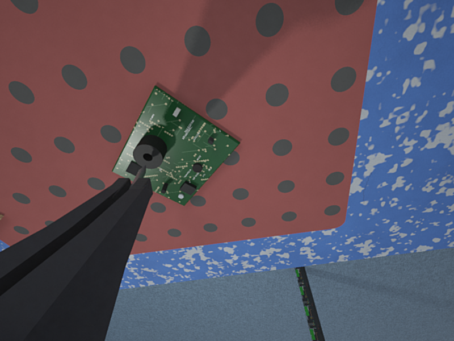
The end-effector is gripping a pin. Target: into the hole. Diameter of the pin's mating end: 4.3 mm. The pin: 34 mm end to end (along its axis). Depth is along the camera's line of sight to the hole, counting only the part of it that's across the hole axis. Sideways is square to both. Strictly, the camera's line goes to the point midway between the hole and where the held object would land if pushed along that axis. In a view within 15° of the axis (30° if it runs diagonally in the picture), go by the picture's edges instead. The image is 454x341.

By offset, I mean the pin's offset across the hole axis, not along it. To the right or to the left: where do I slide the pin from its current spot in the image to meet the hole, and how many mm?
To the left, 1.2 mm
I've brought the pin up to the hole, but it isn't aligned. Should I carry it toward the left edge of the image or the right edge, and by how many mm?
The left edge, 1.2 mm
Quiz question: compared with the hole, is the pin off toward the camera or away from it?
Away from it
